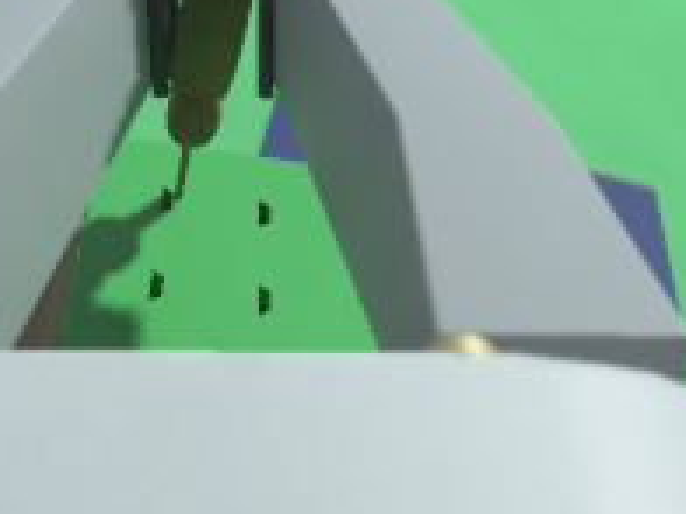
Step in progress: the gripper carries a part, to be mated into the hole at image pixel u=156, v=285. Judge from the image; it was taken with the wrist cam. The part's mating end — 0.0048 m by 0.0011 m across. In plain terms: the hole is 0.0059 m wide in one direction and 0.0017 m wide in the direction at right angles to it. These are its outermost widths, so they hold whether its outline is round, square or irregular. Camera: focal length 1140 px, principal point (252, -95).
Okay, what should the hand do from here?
Tilt the part's tail end 9° to the far side, pivoting on its lower end. Move the part 0.7 mm left and 17.8 mm to the near side. Then slide it straight in.
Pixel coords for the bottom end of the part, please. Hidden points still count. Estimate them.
(179, 190)
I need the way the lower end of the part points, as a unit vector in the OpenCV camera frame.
[-0.16, 0.81, 0.57]
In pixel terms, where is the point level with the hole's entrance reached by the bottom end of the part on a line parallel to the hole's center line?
(177, 198)
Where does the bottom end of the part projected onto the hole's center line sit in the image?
(158, 276)
